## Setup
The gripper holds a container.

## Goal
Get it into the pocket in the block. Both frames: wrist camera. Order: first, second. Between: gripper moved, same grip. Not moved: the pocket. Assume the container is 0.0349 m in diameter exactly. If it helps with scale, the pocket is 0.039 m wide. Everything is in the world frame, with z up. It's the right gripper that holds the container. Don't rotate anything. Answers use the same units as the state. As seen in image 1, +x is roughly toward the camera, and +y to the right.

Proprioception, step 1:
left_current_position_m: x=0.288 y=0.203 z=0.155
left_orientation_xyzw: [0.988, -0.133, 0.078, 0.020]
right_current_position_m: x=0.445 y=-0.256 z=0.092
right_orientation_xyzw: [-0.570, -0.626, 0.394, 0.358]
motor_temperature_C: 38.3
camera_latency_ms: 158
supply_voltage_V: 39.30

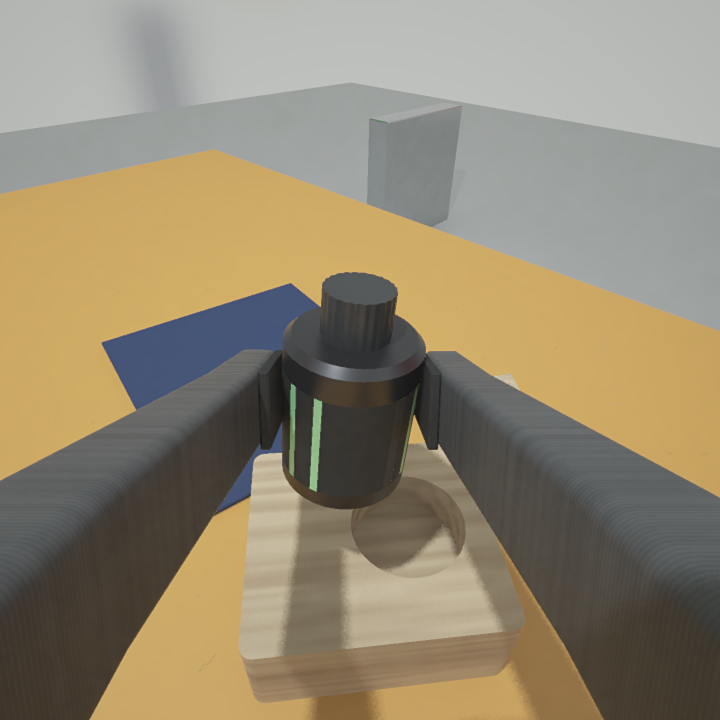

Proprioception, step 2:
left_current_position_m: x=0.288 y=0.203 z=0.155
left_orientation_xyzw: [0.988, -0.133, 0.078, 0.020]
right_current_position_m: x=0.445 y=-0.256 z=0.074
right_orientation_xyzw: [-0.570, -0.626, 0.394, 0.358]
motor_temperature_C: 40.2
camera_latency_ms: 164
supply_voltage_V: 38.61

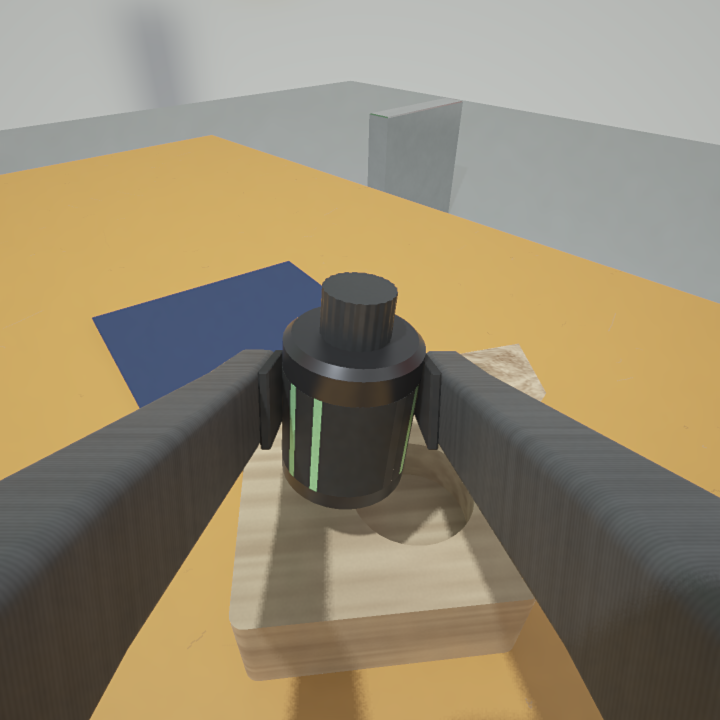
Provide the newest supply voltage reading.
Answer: 38.61 V
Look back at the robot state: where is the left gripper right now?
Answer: x=0.288 y=0.203 z=0.155
